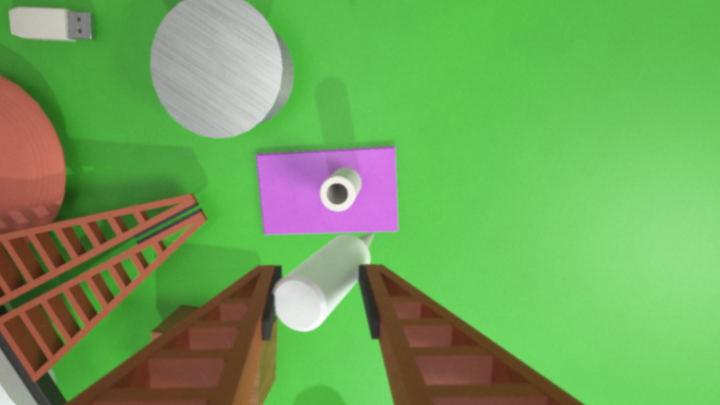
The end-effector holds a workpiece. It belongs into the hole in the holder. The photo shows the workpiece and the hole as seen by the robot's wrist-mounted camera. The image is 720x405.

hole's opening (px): [337, 193]
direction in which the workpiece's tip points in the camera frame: [0.35, -0.23, 0.91]
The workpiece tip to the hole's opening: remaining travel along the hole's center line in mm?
Can't tell exactly from nearly end-on: roughly 21 to 43 mm. A side view would settle it.
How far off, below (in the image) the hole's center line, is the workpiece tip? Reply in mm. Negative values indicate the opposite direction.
8.0
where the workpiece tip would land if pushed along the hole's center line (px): [377, 213]
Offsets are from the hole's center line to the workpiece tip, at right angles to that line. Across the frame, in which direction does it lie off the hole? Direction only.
right
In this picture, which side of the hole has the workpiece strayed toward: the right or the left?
It has strayed toward the right.
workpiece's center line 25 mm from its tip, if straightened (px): [365, 255]
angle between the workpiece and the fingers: 21°
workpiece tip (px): [371, 234]
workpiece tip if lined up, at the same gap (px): [323, 210]
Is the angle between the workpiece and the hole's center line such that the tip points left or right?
right
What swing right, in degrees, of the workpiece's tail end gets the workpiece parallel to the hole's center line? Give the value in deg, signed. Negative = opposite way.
11
